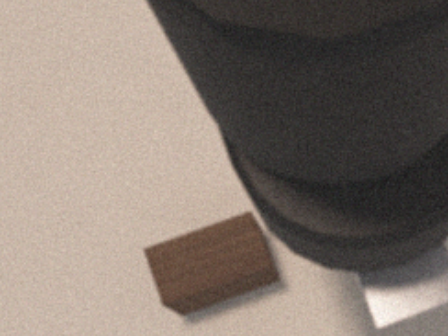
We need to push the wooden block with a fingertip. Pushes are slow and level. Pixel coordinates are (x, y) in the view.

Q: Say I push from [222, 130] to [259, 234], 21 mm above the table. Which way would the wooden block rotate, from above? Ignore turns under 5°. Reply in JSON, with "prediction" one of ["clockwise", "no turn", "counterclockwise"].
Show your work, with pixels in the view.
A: In the view, it goes mostly down.
The center of mass is at [214, 265]. Projected to the push's height, it's at [210, 260].
The push's line passes right of the center of mass.
Pushing down, right of the center of mass, turns it clockwise.
Answer: {"prediction": "clockwise"}
